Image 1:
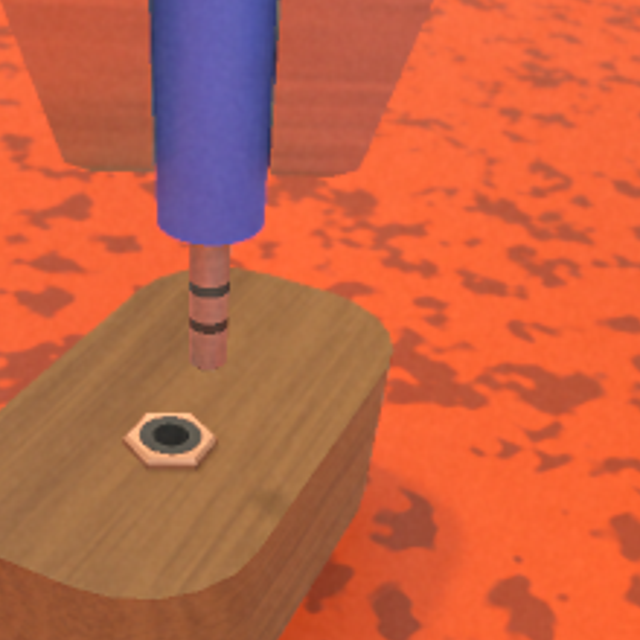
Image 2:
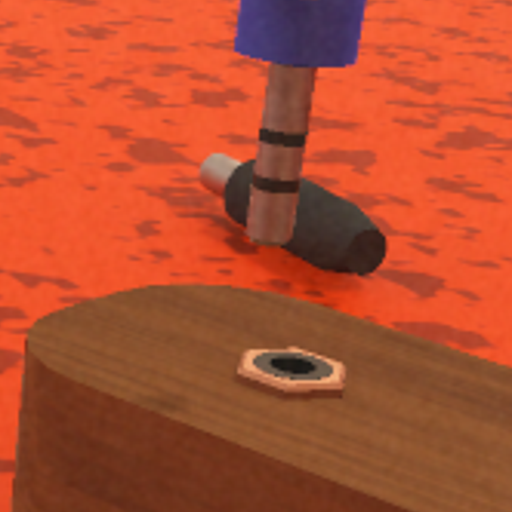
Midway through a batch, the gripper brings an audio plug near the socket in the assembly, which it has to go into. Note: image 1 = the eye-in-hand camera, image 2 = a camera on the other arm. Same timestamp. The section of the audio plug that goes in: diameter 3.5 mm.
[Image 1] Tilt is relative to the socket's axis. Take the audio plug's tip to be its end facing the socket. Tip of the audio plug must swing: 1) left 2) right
1
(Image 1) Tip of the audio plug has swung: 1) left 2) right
2
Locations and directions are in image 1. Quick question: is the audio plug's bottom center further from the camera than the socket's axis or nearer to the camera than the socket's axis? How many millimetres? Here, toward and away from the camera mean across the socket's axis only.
Nearer, 3.0 mm
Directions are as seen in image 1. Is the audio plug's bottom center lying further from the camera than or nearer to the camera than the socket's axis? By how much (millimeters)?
Nearer, 3.0 mm
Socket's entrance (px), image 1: (170, 435)
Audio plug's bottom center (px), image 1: (207, 363)
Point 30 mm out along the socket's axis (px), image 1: (182, 138)
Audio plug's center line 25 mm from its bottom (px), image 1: (213, 82)
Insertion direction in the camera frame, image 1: [-0.06, 0.73, 0.68]
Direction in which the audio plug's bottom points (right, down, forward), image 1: [-0.02, 0.72, 0.69]
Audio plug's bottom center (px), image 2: (267, 242)
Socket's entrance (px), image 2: (292, 365)
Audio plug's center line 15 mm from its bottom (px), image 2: (296, 41)
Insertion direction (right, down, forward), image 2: [-0.07, 0.89, 0.45]
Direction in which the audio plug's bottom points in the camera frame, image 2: [-0.08, 0.91, 0.41]
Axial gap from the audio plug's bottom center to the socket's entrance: 10.6 mm
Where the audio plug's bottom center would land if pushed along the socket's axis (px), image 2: (248, 372)
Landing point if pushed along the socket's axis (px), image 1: (201, 454)
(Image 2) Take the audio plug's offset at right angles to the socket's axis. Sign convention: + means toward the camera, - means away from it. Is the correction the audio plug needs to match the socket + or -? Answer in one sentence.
The correction is -.
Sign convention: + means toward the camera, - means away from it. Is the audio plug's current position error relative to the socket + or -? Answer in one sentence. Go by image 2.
The error is +.
